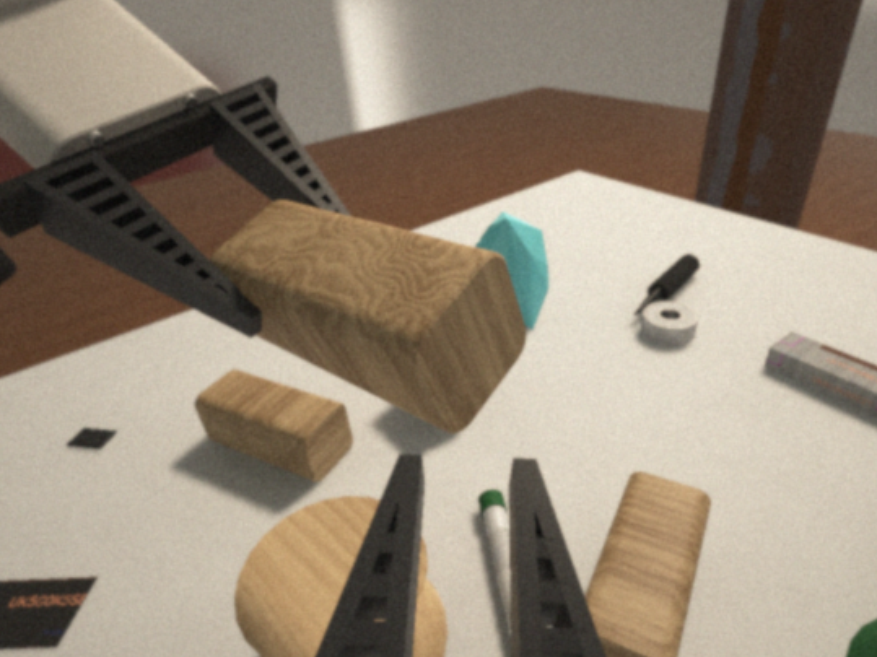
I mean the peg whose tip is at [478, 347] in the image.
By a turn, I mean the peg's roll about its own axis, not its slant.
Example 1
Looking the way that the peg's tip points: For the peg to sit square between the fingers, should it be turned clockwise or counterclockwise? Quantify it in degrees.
counterclockwise, 11.5 deg
